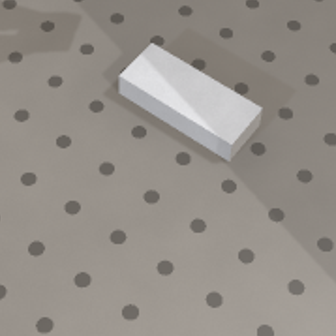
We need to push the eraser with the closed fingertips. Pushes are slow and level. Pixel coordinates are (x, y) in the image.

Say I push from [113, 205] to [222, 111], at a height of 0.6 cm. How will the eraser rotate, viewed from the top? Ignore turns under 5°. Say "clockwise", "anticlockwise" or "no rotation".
anticlockwise
